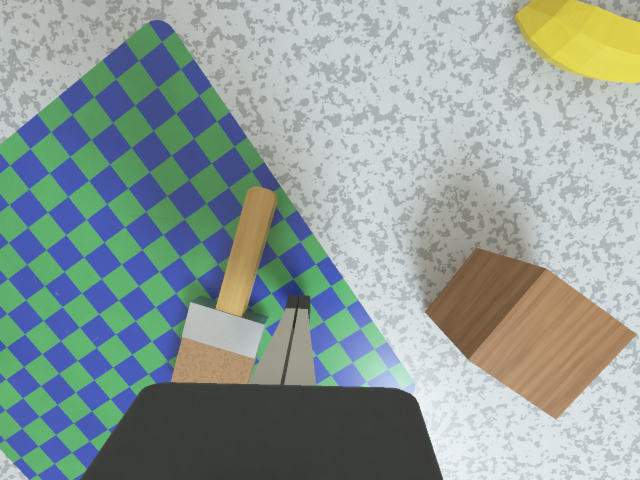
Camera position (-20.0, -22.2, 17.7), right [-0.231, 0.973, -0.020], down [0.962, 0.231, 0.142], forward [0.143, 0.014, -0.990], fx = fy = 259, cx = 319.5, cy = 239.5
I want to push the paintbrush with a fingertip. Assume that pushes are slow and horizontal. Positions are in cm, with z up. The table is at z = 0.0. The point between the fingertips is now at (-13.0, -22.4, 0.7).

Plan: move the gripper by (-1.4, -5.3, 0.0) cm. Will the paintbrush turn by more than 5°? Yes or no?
Yes

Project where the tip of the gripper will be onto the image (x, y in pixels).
(228, 266)

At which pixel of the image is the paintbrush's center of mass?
(228, 319)

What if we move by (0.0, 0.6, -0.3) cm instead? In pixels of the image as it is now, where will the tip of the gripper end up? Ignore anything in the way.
(307, 303)
